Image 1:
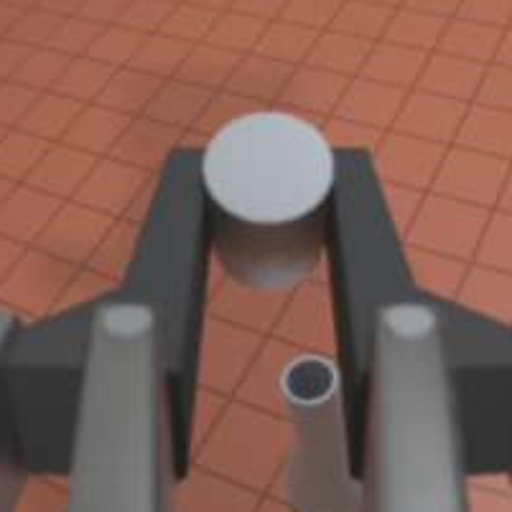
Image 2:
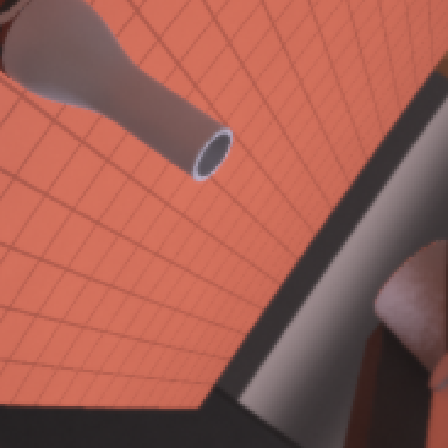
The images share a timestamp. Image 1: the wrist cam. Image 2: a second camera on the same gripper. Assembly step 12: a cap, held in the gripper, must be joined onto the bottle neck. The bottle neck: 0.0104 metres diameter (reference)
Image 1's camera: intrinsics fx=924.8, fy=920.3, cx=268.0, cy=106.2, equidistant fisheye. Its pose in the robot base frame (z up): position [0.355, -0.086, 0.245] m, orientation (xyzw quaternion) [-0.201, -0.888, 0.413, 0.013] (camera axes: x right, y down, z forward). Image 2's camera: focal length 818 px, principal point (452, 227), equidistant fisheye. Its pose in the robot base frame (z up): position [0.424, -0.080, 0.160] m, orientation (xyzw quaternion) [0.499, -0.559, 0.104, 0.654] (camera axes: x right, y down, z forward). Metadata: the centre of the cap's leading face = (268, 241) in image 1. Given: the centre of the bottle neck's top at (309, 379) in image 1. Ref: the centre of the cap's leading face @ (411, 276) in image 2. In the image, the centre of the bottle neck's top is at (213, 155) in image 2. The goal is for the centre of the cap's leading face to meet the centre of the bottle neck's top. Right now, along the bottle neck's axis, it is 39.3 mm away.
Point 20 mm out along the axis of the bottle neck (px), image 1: (295, 316)
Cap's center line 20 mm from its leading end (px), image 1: (268, 170)
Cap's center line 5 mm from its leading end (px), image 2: (433, 299)
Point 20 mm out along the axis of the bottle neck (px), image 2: (308, 219)
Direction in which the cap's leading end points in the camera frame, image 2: [-0.68, -0.67, 0.30]
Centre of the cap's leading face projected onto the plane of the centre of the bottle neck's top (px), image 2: (217, 147)
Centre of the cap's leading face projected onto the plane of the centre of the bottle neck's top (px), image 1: (300, 380)
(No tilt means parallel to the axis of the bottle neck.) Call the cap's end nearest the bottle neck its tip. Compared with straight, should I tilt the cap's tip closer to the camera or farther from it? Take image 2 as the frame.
Closer to the camera.
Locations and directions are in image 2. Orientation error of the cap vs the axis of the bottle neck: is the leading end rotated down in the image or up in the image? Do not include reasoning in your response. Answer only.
Up
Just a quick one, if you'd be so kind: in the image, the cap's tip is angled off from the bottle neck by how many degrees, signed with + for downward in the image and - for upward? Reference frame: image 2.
-12°
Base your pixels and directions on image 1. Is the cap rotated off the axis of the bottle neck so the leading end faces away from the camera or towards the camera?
Away
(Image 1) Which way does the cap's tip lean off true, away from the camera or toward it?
Away
